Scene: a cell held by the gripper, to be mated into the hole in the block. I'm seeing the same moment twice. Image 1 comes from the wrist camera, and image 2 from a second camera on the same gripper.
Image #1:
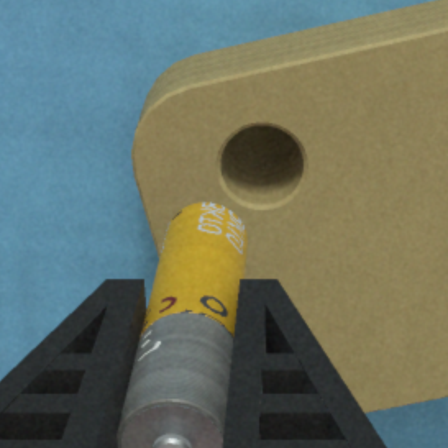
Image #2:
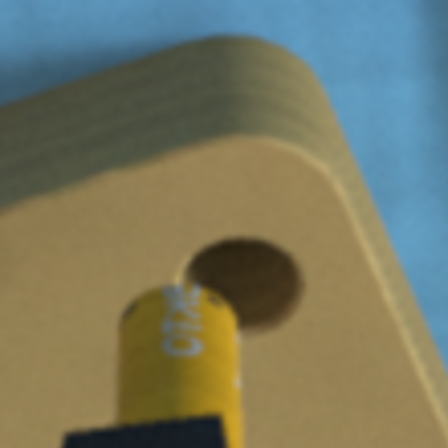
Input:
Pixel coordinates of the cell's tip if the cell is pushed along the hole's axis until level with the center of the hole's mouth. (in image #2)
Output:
(171, 238)
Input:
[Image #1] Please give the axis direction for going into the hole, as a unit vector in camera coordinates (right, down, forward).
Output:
[-0.03, -0.49, 0.87]
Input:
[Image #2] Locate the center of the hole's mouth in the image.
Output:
(239, 288)
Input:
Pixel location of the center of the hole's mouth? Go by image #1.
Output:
(262, 167)
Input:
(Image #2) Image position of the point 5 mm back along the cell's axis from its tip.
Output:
(177, 370)
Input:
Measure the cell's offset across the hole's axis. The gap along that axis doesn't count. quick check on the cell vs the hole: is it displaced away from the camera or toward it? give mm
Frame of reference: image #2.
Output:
toward the camera, 7 mm
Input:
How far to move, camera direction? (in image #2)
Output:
7 mm away from the camera.
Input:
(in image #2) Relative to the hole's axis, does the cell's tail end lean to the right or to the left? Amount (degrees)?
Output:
2 deg left
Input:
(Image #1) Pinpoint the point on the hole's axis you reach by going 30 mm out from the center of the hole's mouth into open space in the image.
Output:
(264, 261)
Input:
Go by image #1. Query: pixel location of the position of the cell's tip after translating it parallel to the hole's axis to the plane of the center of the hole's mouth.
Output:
(210, 204)
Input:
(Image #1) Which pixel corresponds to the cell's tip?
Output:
(206, 239)
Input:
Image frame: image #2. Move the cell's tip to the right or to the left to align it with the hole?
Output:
Right
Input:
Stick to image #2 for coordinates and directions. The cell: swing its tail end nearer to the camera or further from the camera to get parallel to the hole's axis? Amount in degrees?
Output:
2 deg further
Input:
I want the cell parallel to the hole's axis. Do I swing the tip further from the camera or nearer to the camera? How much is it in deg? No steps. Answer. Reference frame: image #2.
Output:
2 deg nearer
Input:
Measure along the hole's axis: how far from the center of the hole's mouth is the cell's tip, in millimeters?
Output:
12 mm
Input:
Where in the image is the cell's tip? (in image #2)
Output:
(177, 328)
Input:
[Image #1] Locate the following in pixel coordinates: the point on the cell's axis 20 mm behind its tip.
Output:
(194, 317)
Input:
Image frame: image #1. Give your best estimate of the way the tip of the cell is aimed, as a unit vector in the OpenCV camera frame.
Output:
[0.00, -0.52, 0.85]
